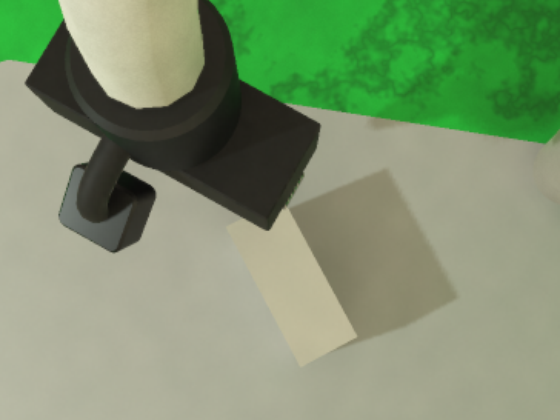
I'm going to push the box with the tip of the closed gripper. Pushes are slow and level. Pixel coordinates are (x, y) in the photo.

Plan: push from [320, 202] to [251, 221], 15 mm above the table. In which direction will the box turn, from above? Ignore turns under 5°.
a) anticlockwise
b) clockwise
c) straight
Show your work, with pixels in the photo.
In the photo, it goes mostly left.
The center of mass is at [290, 284].
The push's line passes above the center of mass.
Pushing left, above the center of mass, turns it counterclockwise.
Answer: a
